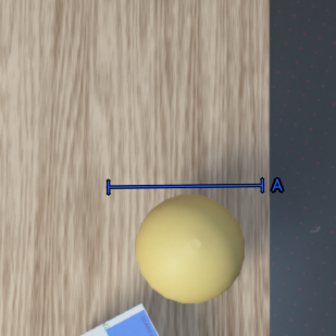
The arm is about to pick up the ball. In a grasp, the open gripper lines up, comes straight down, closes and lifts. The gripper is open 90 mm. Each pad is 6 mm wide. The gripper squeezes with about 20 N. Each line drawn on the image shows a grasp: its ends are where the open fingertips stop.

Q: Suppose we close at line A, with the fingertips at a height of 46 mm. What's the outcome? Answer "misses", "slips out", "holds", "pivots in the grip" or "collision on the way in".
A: misses
